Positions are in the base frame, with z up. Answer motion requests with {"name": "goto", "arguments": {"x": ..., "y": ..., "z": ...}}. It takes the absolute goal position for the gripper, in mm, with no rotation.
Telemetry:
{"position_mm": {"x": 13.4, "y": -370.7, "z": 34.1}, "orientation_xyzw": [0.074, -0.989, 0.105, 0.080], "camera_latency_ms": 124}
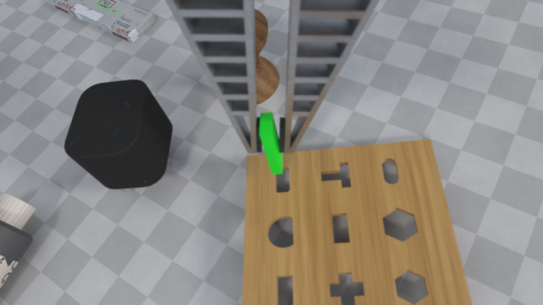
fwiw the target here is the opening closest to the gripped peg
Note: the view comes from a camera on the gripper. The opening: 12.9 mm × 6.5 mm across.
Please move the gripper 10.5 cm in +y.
{"name": "goto", "arguments": {"x": 13.4, "y": -265.7, "z": 34.1}}

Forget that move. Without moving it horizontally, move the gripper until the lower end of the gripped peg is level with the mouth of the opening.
{"name": "goto", "arguments": {"x": 13.4, "y": -370.7, "z": 25.2}}
